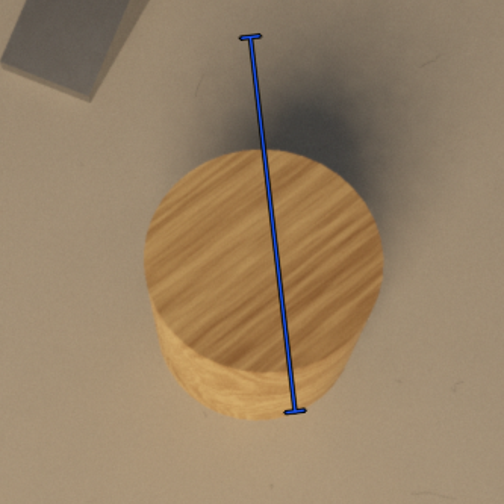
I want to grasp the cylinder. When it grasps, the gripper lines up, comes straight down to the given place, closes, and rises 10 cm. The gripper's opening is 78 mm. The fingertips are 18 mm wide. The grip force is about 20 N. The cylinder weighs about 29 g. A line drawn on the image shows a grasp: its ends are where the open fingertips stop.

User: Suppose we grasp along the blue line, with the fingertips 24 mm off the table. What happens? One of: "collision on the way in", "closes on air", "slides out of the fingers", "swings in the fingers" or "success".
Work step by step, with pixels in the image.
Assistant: Open fingertips: [250, 37] and [295, 411]
Way in: clear.
The fingers overlap it by 13 mm from their tips.
Width at the pads: 40 mm
Once gripped, the pads press on it head-on.
Weight: about 29 g
Center of mass: [259, 291], 4 mm horizontally from the middle of where it's gripped
The pads can hold that.
Answer: success
